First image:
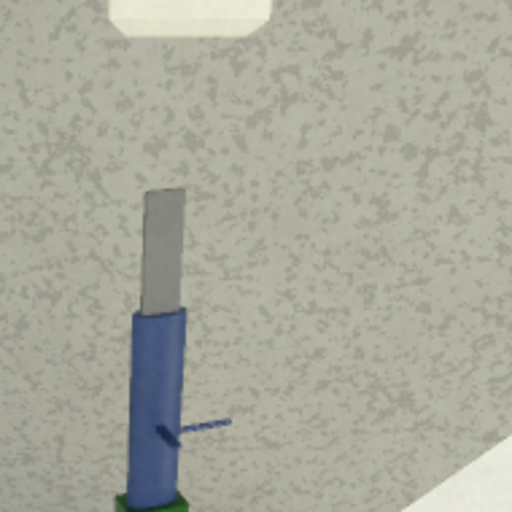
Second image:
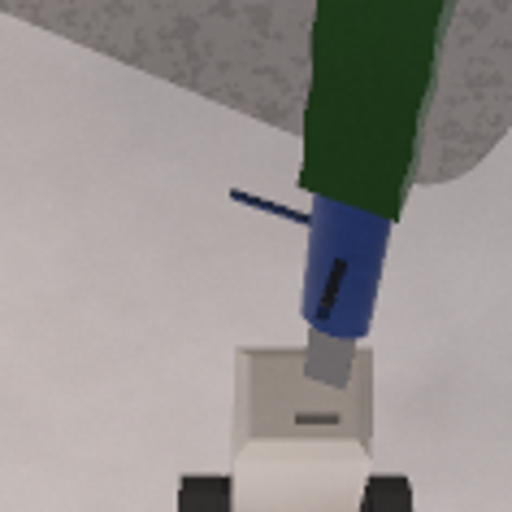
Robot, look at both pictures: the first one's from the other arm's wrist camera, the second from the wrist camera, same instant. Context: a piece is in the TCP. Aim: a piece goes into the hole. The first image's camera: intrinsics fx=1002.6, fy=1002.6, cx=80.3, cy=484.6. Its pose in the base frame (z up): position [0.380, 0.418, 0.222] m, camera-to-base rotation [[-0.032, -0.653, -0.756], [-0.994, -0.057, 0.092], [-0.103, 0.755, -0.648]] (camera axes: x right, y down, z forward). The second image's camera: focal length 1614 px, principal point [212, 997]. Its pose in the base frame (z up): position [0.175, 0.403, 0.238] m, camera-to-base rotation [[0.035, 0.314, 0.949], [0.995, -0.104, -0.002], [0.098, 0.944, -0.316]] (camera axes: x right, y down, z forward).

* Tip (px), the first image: [165, 190]
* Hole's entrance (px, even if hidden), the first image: [168, 32]
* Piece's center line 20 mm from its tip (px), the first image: [157, 355]
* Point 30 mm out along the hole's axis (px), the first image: [157, 304]
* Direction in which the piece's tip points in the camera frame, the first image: [0.00, -0.85, -0.53]
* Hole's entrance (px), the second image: [318, 418]
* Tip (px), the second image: [325, 380]
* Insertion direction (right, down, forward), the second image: [0.00, 0.02, 1.00]
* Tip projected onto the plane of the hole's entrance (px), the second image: [316, 435]
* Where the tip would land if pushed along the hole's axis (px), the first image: [172, 35]
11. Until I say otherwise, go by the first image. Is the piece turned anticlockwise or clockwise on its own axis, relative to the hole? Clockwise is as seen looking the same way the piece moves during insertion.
Clockwise
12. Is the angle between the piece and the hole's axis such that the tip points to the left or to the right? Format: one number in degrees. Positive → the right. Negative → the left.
0
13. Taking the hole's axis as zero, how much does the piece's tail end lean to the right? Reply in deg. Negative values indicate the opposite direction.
0
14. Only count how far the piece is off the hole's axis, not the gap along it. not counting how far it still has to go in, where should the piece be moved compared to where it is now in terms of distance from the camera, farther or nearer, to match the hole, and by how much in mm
farther, 1.9 mm
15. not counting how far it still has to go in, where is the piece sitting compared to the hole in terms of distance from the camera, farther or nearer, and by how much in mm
nearer, 1.9 mm
